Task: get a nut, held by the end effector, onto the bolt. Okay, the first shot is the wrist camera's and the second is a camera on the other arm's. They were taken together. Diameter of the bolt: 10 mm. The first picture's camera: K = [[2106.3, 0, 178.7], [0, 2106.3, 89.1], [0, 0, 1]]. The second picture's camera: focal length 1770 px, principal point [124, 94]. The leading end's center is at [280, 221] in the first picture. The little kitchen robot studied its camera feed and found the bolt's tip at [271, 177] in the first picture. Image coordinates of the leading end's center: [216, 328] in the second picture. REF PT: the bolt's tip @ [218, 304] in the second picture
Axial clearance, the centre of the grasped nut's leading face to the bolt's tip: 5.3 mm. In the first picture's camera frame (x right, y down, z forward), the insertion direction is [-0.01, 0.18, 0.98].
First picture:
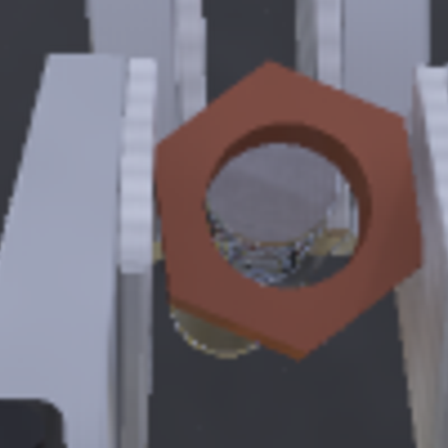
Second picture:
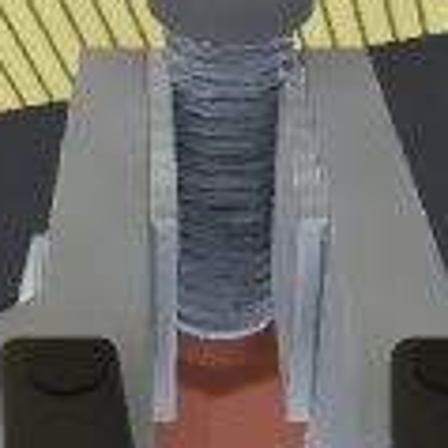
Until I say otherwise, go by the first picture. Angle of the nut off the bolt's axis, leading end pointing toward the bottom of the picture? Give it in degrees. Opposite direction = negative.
0

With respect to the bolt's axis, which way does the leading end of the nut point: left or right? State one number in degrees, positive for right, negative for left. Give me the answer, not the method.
0

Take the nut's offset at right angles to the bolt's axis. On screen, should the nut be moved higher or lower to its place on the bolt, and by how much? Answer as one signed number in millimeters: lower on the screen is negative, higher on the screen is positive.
+3.7 mm

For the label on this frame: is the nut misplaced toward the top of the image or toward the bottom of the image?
Bottom

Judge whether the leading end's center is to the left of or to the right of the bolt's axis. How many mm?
Right, 0.3 mm
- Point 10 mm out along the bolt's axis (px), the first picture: [279, 154]
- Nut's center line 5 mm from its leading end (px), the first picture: [284, 212]
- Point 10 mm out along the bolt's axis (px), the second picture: [215, 399]
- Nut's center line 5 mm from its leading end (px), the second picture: [214, 374]
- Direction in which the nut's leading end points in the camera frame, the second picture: [0.00, -0.87, -0.50]
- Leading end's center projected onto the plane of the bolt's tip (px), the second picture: [218, 278]
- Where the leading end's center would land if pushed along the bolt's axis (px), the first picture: [275, 231]

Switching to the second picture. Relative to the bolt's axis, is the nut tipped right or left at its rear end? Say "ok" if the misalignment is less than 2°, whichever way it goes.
ok
